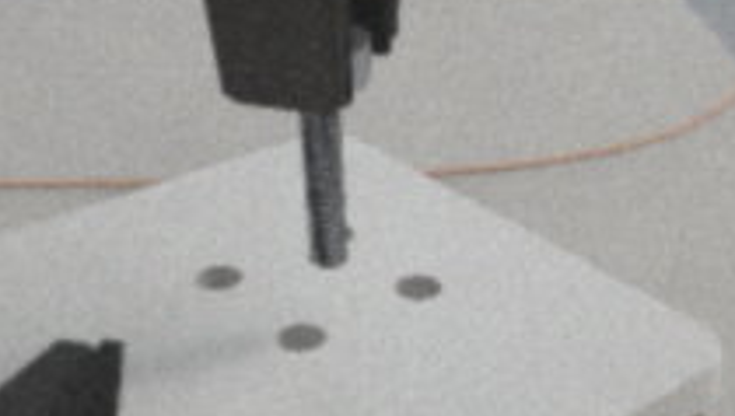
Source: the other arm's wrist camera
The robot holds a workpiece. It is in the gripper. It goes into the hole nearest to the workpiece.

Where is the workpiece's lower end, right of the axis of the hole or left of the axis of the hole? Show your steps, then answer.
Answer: Tip at [328, 259], hole at [301, 337]
Gap along the axis ≈ 11.2 mm
Pushed straight in, it lands at [330, 324]
Its miss has a component of 29.8 px right
Scale that way ≈ 6.87 px/mm
Offset = 29.8 / 6.87 = 4.3 mm
Final answer: Right
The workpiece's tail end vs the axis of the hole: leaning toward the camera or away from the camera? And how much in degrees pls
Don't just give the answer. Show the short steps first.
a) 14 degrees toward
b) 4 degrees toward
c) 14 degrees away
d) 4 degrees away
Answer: If it were straight, the workpiece would be seen about 60° from end-on
It's seen about 56° from end-on
Its tail end leans 60 - 56 = 4° toward the camera, so its tip points away from the camera
Final answer: b
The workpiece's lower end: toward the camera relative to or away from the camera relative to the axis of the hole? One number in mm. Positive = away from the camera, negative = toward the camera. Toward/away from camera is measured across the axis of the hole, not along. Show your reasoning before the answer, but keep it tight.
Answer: Tip at [328, 259], hole at [301, 337]
Gap along the axis ≈ 11.2 mm
Pushed straight in, it lands at [330, 324]
Its miss has a component of 11.5 px away from the camera
Scale that way ≈ 3.73 px/mm
Offset = 11.5 / 3.73 = 3.1 mm
Final answer: 3.1
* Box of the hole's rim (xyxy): [275, 323, 327, 352]
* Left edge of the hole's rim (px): [275, 338]
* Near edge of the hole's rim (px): [301, 352]
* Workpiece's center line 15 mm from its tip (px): [323, 169]
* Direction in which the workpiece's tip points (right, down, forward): [0.00, 0.86, 0.50]
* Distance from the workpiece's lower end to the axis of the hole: 5.3 mm
